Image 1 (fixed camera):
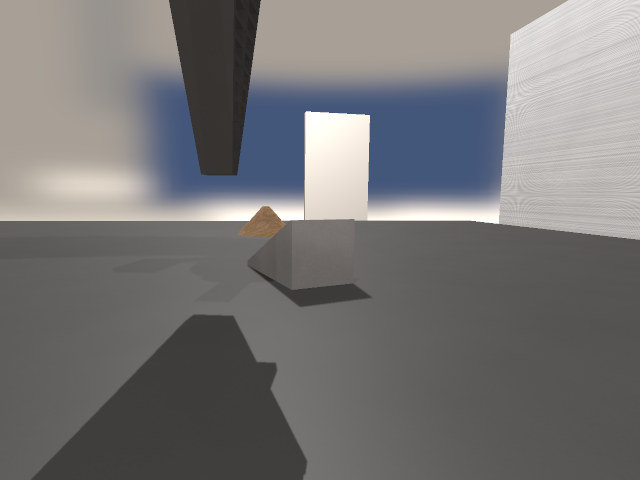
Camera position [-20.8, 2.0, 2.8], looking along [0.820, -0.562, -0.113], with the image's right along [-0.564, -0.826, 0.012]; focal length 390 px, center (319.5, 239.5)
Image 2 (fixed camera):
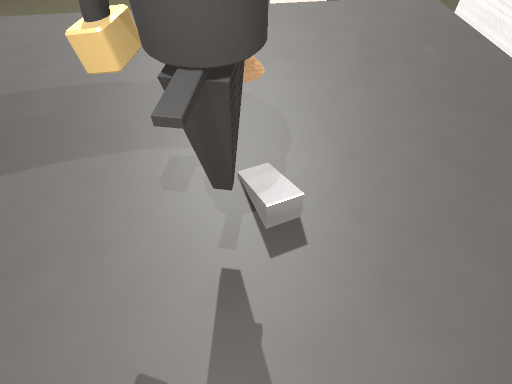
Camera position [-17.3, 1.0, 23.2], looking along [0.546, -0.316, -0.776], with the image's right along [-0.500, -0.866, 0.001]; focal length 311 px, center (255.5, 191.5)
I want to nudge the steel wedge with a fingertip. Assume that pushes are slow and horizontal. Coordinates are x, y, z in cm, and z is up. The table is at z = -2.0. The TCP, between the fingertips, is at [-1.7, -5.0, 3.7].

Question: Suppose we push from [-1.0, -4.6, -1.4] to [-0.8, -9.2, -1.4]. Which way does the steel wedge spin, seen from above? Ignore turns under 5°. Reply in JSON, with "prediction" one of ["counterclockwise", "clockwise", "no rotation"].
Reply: {"prediction": "clockwise"}
